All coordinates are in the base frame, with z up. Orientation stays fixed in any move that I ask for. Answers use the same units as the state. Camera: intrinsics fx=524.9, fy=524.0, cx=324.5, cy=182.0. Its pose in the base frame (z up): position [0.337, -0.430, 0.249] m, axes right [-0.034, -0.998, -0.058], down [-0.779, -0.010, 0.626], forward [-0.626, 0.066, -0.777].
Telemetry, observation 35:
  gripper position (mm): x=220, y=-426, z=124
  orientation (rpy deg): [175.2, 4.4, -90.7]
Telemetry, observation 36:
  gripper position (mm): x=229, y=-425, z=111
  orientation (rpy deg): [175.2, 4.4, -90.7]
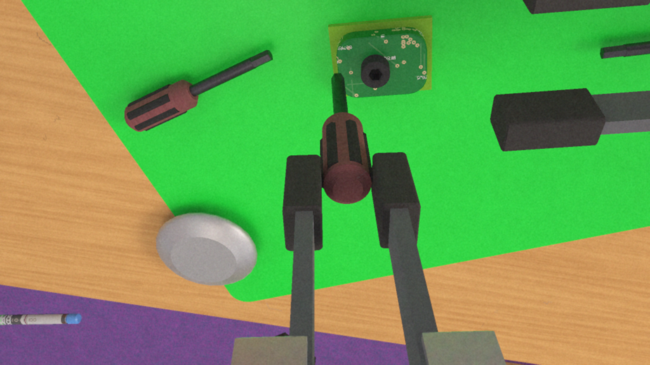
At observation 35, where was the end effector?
x=220, y=-426, z=124
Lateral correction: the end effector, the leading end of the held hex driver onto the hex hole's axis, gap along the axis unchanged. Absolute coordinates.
x=225, y=-443, z=111
